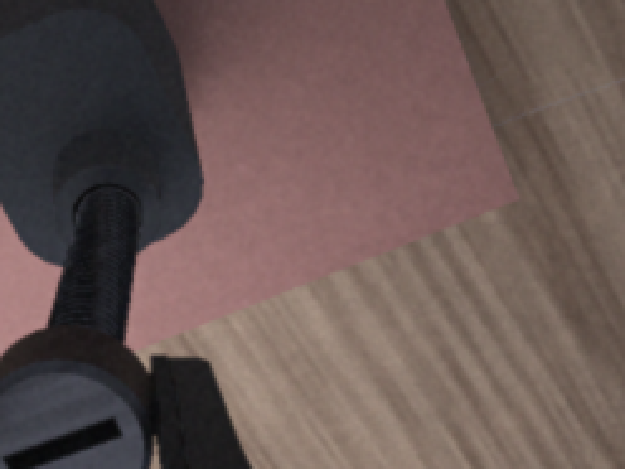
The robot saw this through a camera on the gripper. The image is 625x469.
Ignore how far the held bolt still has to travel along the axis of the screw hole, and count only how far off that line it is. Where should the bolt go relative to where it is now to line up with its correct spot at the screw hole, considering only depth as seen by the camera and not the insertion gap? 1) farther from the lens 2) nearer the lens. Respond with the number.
1
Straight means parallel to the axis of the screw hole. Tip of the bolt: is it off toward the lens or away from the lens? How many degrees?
Away from the lens, 8°
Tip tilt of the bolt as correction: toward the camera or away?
As correction, the tip should be tilted 8° toward the camera.
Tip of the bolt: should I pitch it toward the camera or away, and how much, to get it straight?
Toward, 8°
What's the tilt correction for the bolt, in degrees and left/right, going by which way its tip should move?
5° left
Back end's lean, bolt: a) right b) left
b
